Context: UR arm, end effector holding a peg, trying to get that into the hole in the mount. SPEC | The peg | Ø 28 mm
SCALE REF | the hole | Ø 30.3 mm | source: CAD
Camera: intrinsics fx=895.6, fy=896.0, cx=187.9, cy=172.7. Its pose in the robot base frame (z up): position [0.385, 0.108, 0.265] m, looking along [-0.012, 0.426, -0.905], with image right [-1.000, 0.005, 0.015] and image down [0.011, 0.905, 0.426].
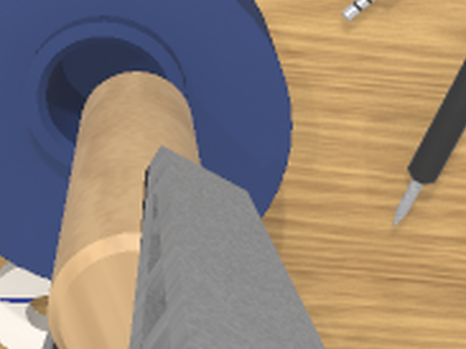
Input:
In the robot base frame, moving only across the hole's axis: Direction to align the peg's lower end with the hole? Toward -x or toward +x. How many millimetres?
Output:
+x, 8.0 mm
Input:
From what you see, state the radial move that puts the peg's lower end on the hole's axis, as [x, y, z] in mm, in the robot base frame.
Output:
[8.0, -4.8, 0.0]
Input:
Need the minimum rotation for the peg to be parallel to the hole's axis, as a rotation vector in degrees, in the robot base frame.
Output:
[-3, 2, 0]
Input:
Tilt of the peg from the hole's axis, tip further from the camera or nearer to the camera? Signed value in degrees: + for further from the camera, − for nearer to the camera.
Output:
+4
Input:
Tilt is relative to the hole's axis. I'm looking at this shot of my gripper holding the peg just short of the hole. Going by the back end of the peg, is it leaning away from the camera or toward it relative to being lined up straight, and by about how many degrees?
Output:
Toward the camera, 4°
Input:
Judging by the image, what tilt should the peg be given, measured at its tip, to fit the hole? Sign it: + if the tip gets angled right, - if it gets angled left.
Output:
2°
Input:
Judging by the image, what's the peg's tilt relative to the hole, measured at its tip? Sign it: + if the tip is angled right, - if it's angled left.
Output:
-2°
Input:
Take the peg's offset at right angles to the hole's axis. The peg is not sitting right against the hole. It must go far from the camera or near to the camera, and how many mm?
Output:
Near to the camera, by 3.4 mm.
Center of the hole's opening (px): (104,102)
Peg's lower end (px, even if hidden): (136,123)
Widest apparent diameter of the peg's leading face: 94 px
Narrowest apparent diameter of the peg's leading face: 89 px
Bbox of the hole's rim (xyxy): [45, 44, 164, 156]
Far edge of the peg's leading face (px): (130,166)
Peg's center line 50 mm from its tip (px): (137,202)
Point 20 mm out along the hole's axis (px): (99,132)
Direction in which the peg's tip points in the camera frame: [-0.05, -0.37, 0.93]
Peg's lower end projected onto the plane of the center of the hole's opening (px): (137,119)
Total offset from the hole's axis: 9.4 mm
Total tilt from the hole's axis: 4°
